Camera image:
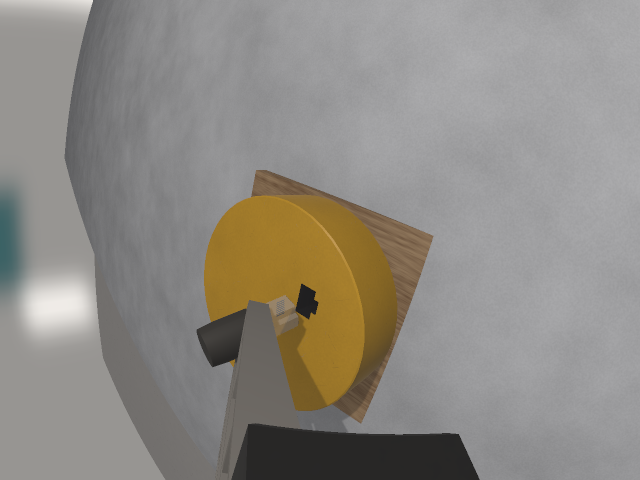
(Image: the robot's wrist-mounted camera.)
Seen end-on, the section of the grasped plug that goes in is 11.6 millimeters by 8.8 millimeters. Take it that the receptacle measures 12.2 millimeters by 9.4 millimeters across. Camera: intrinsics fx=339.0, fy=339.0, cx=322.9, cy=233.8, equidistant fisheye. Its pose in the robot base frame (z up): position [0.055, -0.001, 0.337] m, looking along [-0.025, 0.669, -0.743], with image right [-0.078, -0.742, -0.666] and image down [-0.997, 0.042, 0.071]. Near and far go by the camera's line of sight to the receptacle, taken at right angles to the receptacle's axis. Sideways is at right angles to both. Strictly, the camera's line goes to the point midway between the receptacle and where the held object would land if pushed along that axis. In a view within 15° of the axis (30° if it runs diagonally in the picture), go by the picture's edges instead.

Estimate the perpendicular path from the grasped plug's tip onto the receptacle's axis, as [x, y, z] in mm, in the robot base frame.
[2.4, -2.3, -0.1]

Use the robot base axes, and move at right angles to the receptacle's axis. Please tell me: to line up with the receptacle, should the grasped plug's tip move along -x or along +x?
+x
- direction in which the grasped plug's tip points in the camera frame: [0.80, -0.28, 0.54]

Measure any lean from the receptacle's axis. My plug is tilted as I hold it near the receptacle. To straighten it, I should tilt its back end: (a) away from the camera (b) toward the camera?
b

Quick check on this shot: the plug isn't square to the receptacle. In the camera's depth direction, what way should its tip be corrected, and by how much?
Away from the camera, 21°
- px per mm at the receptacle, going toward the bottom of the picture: 2.7
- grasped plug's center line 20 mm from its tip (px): [241, 332]
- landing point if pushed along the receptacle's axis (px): [301, 307]
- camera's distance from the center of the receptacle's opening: 12.7 cm
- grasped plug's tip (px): [290, 311]
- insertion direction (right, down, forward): [0.61, -0.10, 0.79]
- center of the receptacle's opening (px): [305, 301]

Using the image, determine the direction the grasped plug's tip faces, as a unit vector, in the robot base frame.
[0.20, -0.24, -0.95]

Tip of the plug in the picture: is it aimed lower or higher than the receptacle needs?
higher

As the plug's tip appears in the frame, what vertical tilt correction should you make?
Tip tilted down

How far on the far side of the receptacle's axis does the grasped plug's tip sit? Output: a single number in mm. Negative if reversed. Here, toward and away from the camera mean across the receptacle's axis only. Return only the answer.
+2.9

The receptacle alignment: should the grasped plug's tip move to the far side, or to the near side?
near side

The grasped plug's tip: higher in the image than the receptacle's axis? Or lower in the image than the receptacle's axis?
lower

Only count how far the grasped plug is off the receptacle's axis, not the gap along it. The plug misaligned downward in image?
Yes

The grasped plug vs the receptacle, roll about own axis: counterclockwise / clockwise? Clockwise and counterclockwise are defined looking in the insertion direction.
clockwise

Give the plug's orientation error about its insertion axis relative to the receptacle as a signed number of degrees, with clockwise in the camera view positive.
7°
